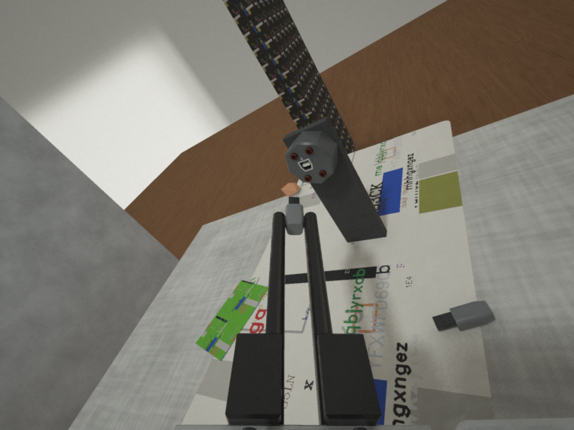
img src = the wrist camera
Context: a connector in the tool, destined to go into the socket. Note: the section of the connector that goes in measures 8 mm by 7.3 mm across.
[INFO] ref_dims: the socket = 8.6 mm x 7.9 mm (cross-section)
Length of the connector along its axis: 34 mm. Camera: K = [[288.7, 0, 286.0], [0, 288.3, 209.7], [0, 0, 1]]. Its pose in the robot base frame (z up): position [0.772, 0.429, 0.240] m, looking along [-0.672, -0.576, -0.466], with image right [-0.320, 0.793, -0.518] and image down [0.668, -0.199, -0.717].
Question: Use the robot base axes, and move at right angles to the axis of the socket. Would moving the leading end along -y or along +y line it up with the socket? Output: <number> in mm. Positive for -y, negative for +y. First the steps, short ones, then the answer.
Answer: Move right ≈ -3.4 mm, along [0.00, 0.63, -0.78]
Move to the far side ≈ -8.9 mm, along [0.00, -0.78, -0.63]
y: -3.4 × 0.63 + -8.9 × -0.78 = 4.8 mm
Answer: -4.8

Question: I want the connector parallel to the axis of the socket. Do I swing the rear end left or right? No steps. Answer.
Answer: Left

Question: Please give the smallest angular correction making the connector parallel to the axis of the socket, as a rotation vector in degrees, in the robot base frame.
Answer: [0, -3, -20]

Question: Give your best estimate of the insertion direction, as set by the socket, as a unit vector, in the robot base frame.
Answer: [-1.00, 0.00, 0.00]

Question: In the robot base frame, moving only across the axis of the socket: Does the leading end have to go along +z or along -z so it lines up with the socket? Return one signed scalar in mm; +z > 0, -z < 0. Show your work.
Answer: Move right ≈ -3.4 mm, along [0.00, 0.63, -0.78]
Move to the far side ≈ -8.9 mm, along [0.00, -0.78, -0.63]
z: -3.4 × -0.78 + -8.9 × -0.63 = 8.3 mm
Answer: 8.3

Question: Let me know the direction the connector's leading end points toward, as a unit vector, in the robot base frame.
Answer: [-0.94, -0.35, 0.05]

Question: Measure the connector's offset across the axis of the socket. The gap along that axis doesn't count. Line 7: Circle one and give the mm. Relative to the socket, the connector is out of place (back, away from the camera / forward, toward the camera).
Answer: Back, away from the camera, 8.9 mm

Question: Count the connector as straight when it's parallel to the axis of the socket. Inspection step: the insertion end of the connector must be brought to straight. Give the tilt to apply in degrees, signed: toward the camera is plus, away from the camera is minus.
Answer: 14°

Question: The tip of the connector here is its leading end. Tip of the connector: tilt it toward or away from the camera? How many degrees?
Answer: Toward, 14°

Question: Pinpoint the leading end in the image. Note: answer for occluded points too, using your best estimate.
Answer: (293, 200)

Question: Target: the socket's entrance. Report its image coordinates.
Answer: (306, 165)

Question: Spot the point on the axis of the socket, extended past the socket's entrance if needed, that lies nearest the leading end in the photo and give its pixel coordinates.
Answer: (293, 191)

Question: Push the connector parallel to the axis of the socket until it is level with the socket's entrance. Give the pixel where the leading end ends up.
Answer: (306, 174)
